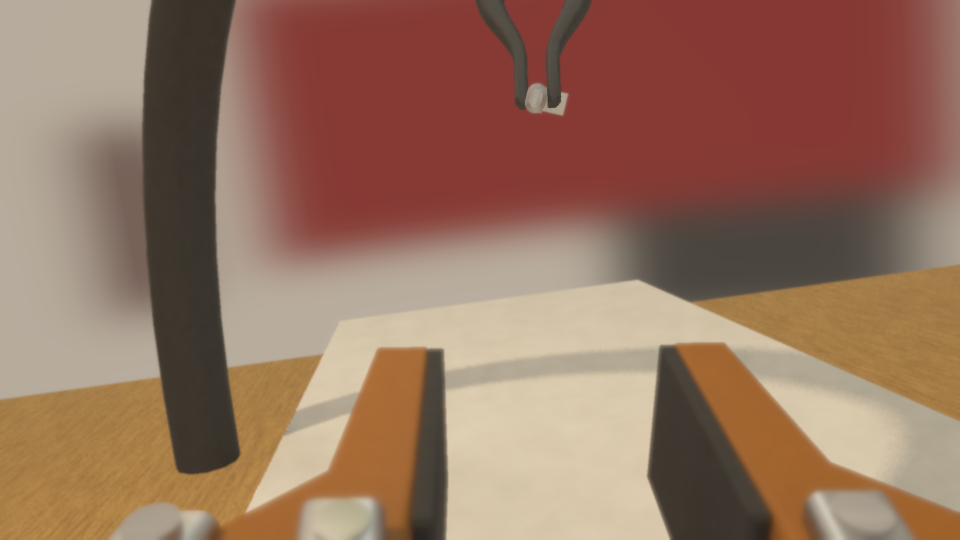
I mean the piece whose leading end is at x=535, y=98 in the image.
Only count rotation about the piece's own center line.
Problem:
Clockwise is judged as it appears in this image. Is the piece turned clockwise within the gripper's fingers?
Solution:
Yes

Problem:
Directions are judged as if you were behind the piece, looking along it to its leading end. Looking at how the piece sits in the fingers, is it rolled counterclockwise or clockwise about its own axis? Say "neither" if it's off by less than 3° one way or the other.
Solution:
Counterclockwise
